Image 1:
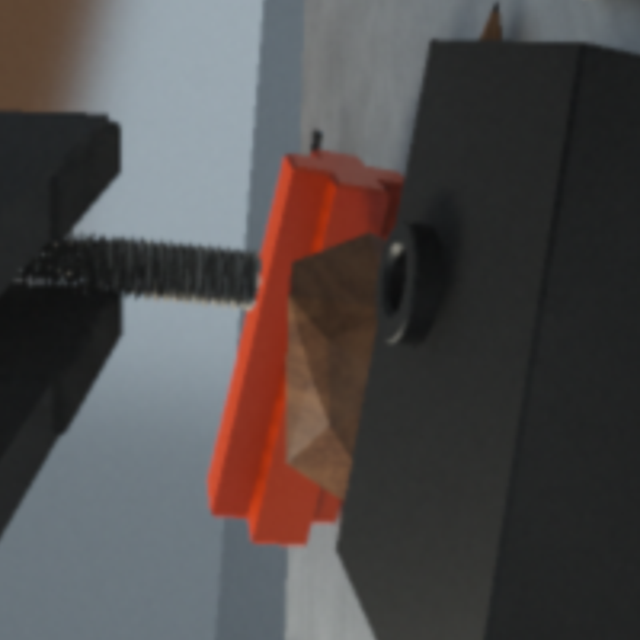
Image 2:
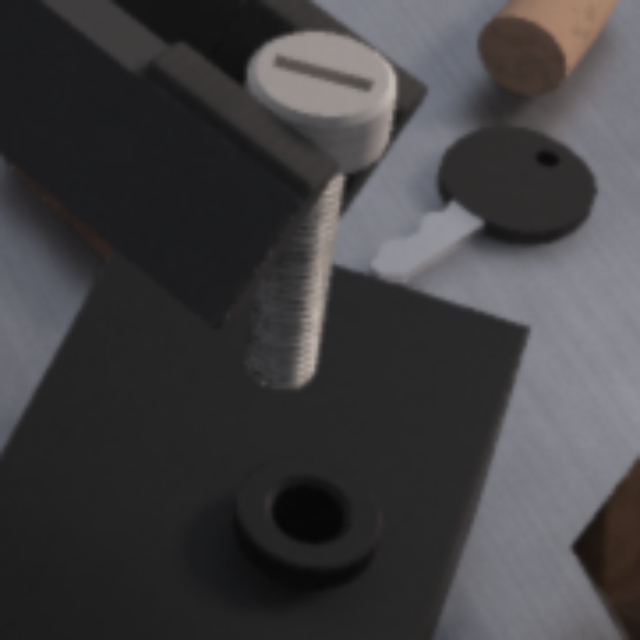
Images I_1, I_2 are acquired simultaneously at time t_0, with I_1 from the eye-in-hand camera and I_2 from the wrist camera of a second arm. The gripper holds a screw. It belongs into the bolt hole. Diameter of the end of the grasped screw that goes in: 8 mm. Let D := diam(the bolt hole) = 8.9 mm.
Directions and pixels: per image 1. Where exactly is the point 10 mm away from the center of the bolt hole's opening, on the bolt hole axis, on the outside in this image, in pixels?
[329, 271]
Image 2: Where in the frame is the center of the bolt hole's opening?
[308, 509]
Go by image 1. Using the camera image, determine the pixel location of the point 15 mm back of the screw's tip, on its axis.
[142, 268]
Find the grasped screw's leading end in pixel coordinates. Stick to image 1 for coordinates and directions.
[254, 280]
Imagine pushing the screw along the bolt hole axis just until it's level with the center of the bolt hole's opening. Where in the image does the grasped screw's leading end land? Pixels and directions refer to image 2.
[257, 483]
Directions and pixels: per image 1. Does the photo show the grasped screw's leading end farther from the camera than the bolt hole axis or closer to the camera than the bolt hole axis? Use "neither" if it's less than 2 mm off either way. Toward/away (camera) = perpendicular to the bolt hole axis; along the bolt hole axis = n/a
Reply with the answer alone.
Closer
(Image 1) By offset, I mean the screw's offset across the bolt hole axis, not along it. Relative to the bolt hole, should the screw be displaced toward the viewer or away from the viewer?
Away from the viewer
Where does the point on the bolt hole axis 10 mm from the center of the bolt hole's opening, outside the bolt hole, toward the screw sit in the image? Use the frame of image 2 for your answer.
[319, 457]
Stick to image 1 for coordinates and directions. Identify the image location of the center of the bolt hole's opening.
[393, 280]
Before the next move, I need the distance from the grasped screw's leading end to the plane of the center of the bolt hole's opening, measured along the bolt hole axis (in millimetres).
21.9
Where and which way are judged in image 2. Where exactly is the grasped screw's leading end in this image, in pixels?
[279, 365]
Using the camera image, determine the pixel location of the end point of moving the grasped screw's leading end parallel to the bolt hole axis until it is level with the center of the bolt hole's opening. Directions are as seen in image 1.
[406, 300]
